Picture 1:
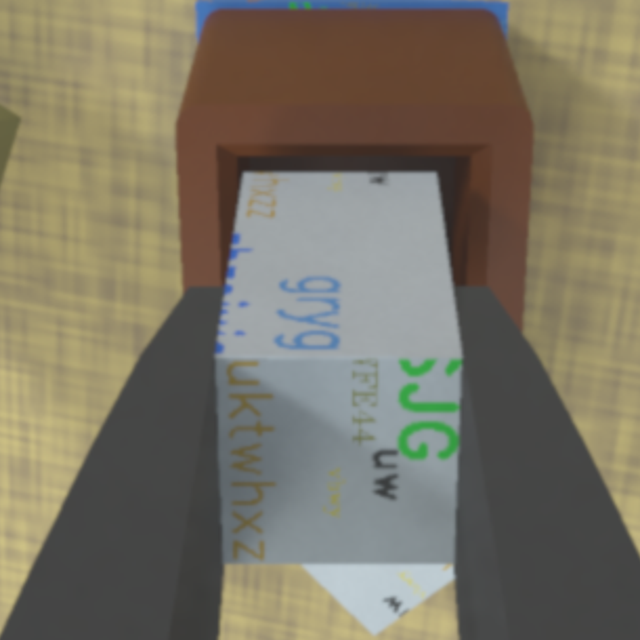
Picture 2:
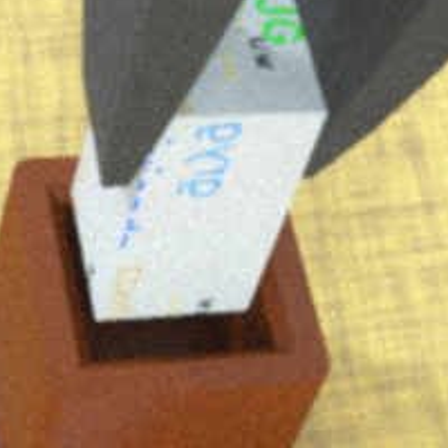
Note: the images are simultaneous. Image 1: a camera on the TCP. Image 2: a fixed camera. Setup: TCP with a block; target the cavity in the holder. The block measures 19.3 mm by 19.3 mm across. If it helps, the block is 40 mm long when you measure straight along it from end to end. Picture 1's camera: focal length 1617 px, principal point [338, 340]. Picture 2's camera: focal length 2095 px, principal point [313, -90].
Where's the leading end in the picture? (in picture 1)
[339, 261]
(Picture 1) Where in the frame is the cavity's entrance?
[353, 270]
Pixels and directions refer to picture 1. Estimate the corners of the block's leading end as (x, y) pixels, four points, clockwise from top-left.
[243, 172], [436, 172], [431, 345], [248, 345]
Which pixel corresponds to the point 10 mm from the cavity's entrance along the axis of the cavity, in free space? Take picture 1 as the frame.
[354, 312]
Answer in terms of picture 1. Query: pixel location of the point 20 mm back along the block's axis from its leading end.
[339, 349]
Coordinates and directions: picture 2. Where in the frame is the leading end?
[157, 250]
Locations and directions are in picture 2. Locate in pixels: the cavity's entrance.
[169, 266]
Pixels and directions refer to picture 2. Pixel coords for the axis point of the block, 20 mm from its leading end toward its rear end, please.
[190, 155]
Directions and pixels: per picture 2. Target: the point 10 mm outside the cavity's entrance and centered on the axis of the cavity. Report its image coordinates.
[185, 220]
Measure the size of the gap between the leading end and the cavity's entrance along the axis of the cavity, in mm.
1
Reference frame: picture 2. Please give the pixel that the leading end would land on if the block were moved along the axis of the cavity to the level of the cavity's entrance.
[155, 256]
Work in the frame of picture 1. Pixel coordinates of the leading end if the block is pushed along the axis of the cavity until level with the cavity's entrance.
[339, 255]
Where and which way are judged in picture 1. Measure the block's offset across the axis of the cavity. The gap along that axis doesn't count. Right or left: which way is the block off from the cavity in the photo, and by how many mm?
Left, 1 mm
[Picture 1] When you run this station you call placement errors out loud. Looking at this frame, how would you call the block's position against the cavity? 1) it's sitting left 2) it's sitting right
1
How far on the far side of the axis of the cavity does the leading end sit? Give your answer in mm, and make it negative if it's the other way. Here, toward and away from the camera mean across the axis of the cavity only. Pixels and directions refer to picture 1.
-2
